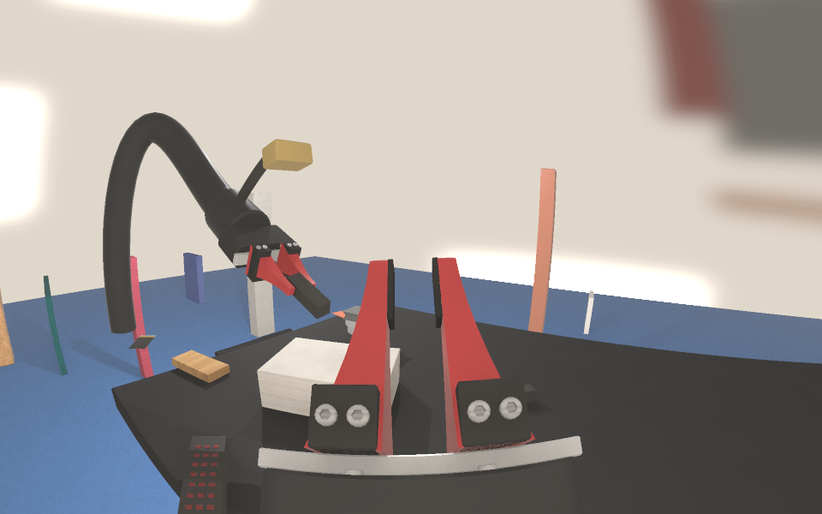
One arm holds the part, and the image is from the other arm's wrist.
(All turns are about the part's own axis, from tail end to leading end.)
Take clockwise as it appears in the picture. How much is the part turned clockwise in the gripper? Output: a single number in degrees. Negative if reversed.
-14
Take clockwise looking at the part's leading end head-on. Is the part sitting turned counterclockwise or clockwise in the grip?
counterclockwise
